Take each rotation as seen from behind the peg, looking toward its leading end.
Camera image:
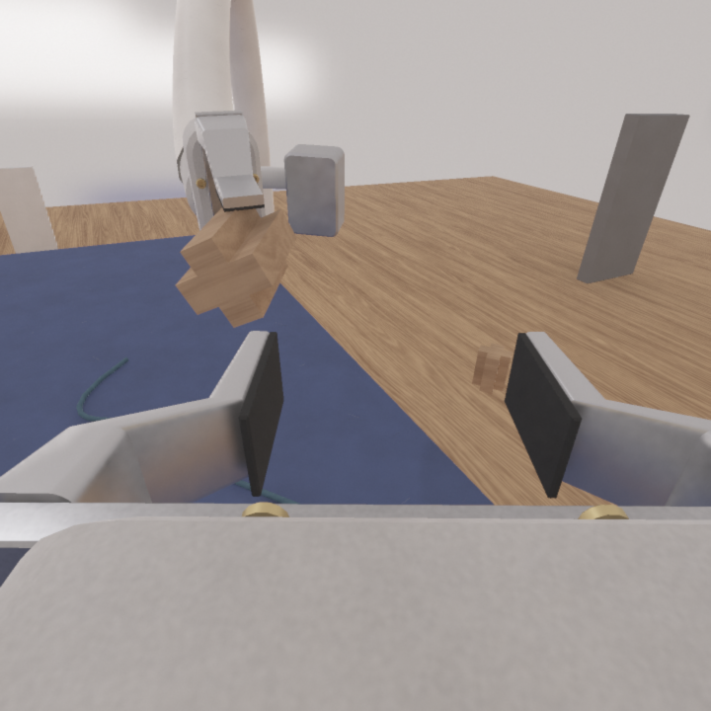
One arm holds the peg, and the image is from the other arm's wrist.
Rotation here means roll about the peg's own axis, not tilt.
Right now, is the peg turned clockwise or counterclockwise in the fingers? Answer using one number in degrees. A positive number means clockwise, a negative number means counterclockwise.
+26
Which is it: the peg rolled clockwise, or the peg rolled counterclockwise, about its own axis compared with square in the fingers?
clockwise
